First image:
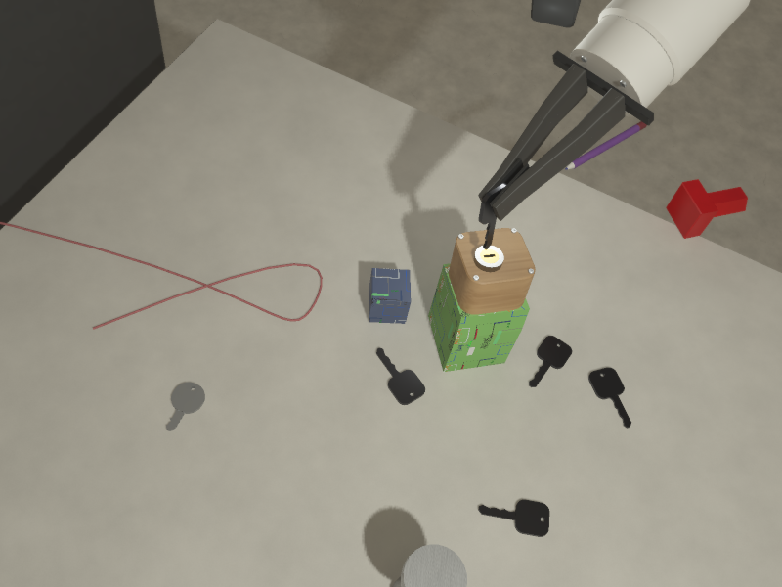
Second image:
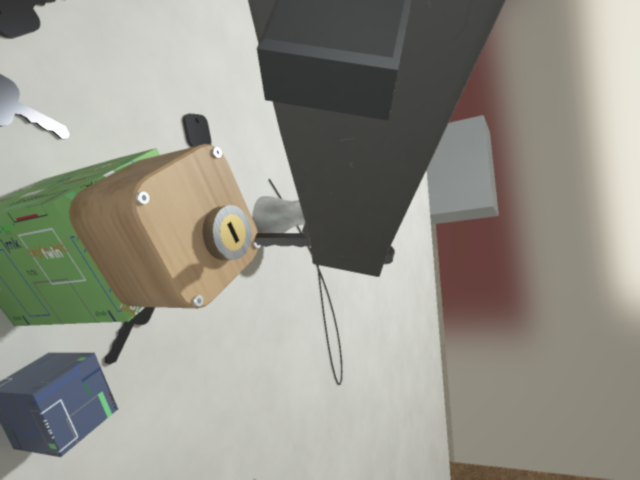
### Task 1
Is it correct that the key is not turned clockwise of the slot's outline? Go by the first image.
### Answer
Yes

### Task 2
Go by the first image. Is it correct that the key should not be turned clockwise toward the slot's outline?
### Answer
No

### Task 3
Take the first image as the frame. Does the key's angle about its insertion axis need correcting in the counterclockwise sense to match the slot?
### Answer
No.

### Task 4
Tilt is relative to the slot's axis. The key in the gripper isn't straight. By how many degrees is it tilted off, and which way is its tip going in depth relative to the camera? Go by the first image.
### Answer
4.6°, tip toward the camera

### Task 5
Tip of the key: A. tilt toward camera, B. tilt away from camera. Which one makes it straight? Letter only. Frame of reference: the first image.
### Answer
B

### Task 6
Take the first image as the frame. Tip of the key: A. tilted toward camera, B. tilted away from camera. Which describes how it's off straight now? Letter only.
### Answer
A

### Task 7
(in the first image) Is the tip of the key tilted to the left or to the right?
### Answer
The tip is tilted to the right.

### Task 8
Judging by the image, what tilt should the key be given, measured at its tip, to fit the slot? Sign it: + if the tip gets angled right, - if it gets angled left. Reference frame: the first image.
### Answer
-3.6°

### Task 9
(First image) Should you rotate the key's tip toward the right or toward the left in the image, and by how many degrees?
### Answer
Toward the left, 3.6°

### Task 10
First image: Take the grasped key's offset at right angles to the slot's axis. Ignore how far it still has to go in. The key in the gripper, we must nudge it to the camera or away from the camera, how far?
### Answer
Away from the camera, 2.8 mm.

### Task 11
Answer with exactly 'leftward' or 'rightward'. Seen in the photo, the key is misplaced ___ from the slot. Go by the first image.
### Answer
leftward

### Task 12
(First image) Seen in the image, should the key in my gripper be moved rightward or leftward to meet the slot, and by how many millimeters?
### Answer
Rightward, 4.0 mm
